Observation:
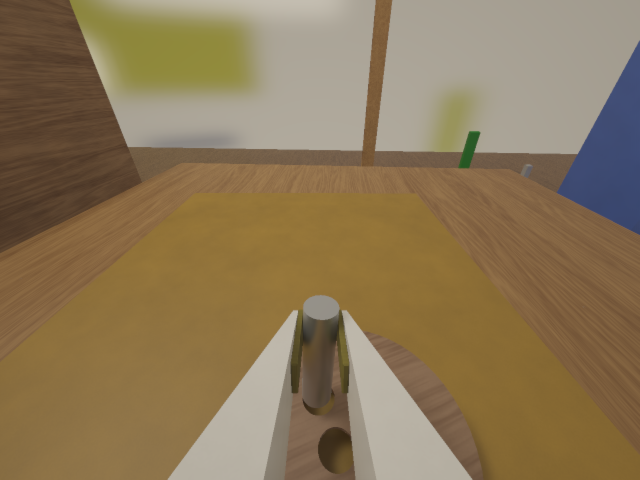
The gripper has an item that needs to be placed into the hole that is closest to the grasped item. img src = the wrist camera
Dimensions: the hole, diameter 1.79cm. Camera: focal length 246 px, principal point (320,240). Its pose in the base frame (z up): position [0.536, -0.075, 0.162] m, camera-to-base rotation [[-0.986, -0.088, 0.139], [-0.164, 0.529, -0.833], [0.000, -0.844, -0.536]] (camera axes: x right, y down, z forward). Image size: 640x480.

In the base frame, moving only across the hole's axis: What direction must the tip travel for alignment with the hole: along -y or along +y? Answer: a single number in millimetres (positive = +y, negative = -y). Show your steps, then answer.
Move right ≈ 1.1 mm, along [-0.98, -0.18, 0.00]
Move to the far side ≈ 1.5 mm, along [0.18, -0.98, 0.00]
y: 1.1 × -0.18 + 1.5 × -0.98 = -1.7 mm
So: -1.7
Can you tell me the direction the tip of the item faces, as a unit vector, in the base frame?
[0.02, 0.12, -0.99]
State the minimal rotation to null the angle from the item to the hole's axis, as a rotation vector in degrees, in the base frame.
[-7, 1, 0]
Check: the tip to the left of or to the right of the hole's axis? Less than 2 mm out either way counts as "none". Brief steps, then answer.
Tip at (316,392), hole at (318,397)
Gap along the axis ≈ 8.1 mm
Pushed straight in, it lands at (316,400)
Its miss has a component of 2.0 px left
Scale that way ≈ 1.81 px/mm
Offset = 2.0 / 1.81 = 1.1 mm
So: none
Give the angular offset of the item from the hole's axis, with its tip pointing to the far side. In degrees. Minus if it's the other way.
-6
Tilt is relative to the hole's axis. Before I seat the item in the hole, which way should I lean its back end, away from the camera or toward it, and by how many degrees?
Toward the camera, by 6 degrees.
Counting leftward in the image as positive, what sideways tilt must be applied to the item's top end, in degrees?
2°
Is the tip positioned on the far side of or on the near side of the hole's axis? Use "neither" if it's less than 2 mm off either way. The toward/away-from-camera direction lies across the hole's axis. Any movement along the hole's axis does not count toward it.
neither
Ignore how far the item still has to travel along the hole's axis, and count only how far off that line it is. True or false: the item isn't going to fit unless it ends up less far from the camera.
False
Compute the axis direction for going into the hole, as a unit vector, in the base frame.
[0.00, 0.00, -1.00]
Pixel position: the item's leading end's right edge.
(331,392)
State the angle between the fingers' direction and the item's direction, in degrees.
81
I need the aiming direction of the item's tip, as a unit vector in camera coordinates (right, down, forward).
[-0.04, 0.90, 0.44]
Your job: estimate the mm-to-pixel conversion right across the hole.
1.8
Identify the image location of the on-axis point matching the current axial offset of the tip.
(318,389)
